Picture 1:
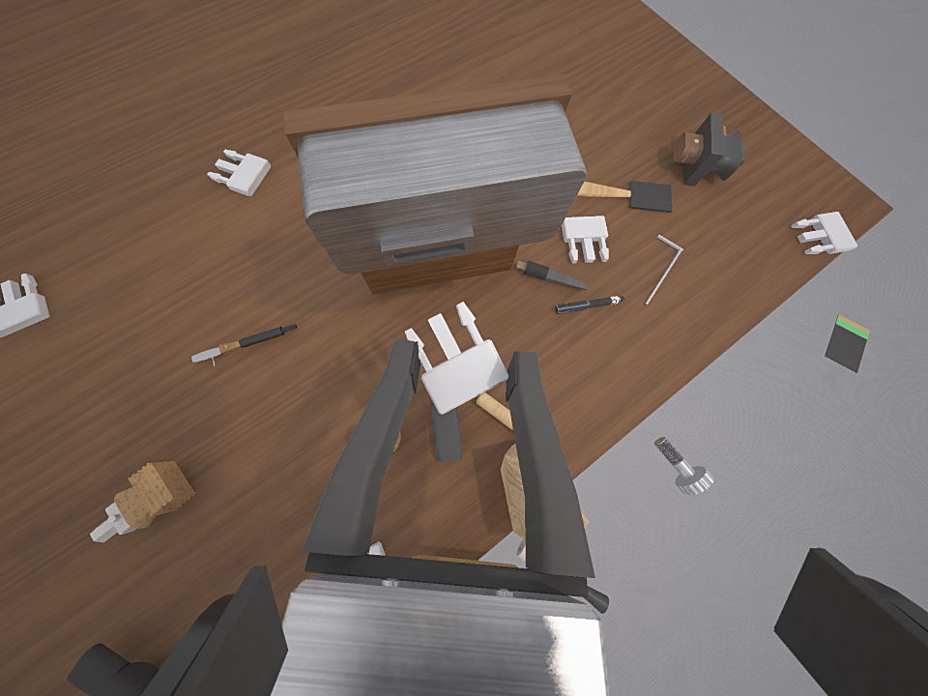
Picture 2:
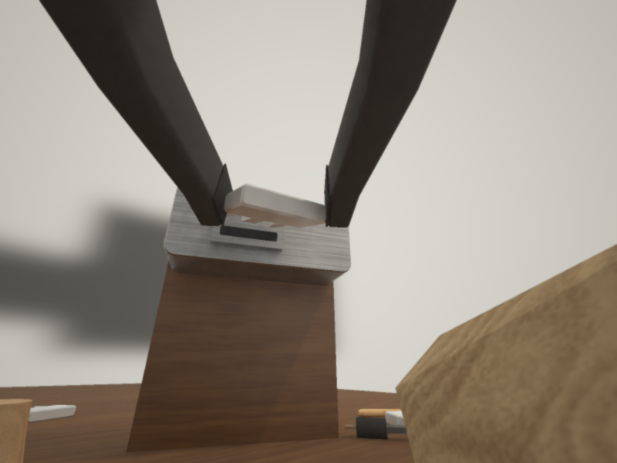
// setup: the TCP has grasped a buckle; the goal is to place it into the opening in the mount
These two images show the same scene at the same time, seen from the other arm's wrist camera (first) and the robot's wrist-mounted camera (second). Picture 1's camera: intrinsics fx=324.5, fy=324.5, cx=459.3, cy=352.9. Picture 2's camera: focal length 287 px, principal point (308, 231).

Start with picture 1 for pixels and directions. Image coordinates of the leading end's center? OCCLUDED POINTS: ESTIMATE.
(434, 316)
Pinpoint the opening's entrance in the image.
(429, 252)
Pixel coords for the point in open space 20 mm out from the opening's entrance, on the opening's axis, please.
(437, 289)
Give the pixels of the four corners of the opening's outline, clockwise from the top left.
(392, 255), (465, 242), (464, 250), (394, 262)
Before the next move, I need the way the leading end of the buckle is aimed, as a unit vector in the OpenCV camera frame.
[-0.46, -0.89, -0.08]
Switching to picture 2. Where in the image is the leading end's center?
(248, 217)
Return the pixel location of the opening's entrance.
(249, 233)
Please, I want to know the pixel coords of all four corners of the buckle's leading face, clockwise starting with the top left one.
(219, 205), (275, 217), (274, 227), (217, 216)
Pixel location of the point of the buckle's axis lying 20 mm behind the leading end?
(264, 212)
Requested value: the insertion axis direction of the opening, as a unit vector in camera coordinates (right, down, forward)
[-0.30, 0.41, 0.86]
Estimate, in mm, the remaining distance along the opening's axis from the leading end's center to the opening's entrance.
32 mm
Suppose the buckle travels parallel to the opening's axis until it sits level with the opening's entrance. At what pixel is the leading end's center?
(242, 240)
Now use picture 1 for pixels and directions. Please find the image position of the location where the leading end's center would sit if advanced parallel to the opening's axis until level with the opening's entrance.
(422, 259)
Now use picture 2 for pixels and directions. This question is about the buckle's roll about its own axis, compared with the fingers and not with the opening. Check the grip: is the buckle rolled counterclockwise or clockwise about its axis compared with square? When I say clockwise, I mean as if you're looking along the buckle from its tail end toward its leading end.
Clockwise
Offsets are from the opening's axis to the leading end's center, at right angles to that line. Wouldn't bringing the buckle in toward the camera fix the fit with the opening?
No
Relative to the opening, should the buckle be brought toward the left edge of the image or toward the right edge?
It should be brought toward the right edge.
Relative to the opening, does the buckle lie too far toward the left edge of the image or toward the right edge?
It lies too far toward the left edge.
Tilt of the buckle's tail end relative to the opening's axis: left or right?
Right
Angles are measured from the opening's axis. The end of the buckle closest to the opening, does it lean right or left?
It leans left.
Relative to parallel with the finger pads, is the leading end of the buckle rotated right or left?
Left
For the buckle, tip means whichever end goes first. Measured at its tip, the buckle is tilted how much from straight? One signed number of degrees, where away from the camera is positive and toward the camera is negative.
+15°
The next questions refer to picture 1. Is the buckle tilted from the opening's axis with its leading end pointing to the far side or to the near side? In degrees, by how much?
18° to the near side
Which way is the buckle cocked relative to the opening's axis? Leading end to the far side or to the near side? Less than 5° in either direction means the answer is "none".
Near side
